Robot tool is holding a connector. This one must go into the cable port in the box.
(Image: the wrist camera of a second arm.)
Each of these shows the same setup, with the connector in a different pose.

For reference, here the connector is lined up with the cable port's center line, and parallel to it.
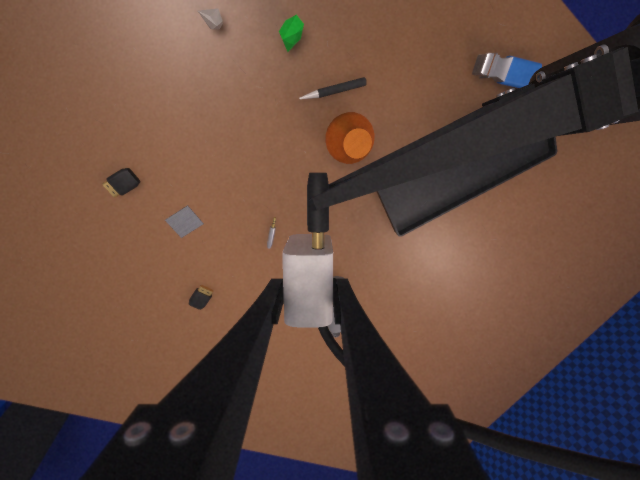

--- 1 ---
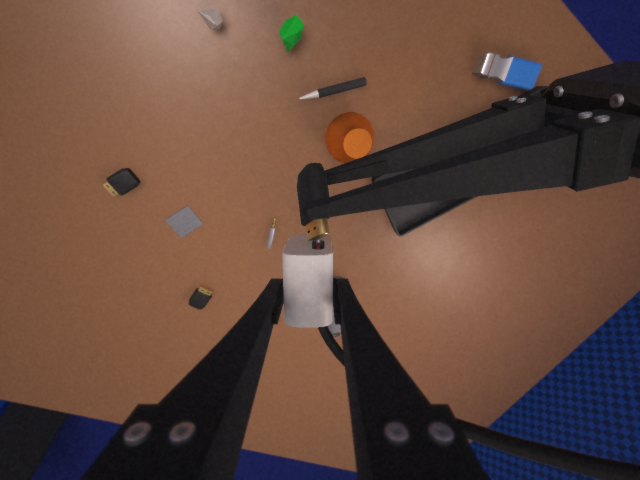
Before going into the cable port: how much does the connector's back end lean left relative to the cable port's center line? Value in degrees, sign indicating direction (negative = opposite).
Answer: 7
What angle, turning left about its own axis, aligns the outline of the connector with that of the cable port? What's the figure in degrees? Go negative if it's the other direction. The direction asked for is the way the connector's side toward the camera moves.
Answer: 23

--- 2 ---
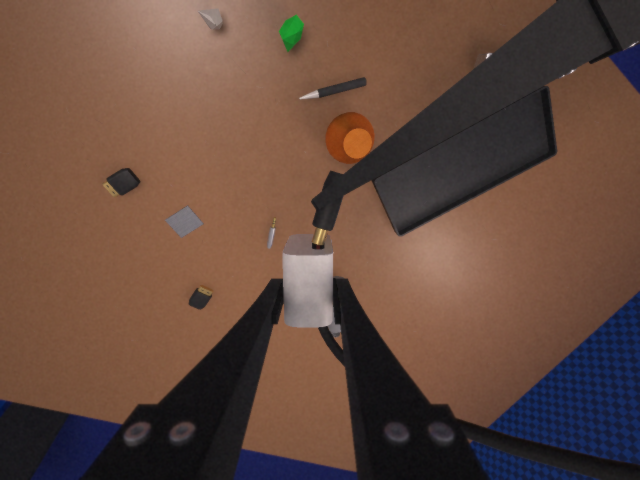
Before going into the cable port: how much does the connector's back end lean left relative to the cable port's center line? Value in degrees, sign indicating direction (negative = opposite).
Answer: -16
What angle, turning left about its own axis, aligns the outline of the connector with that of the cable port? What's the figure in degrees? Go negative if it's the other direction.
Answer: -6

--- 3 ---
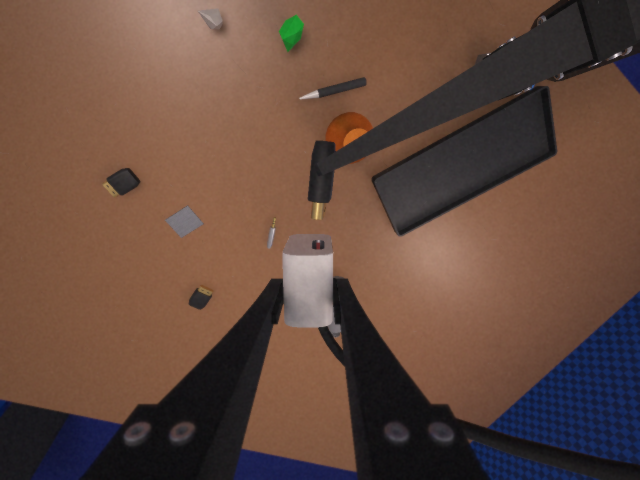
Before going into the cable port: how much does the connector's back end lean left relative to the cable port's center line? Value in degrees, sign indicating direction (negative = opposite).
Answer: -6
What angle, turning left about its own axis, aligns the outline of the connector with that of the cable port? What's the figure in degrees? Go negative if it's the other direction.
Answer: -5

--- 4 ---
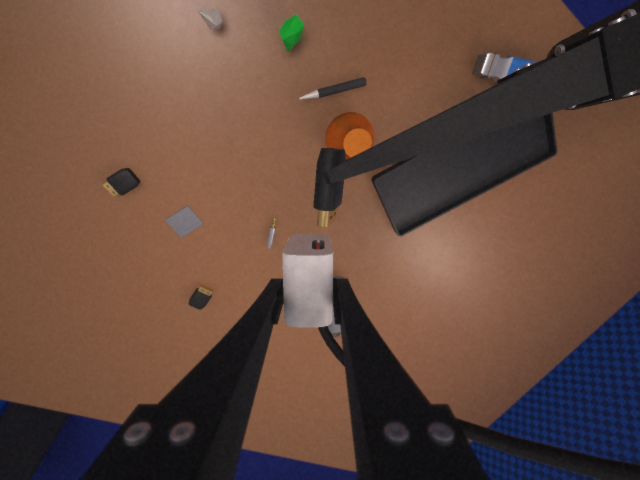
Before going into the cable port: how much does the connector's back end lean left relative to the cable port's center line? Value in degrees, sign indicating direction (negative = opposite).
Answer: -5
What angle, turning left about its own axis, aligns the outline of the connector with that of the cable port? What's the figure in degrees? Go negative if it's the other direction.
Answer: -15

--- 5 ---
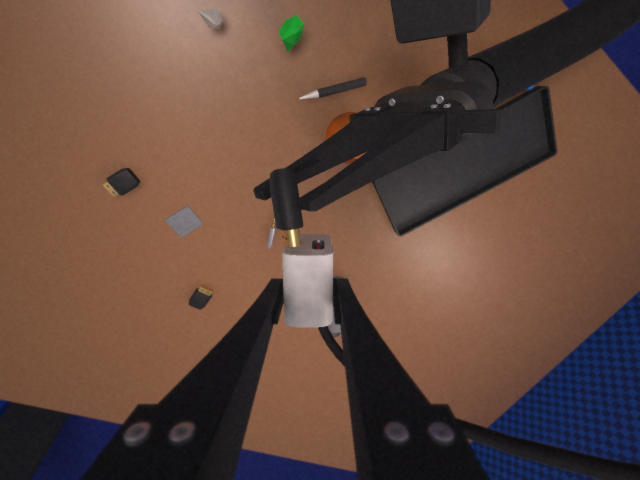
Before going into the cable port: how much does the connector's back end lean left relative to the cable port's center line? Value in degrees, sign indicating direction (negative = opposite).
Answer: 8
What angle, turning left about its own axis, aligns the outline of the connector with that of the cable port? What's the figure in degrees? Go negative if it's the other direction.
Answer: 17
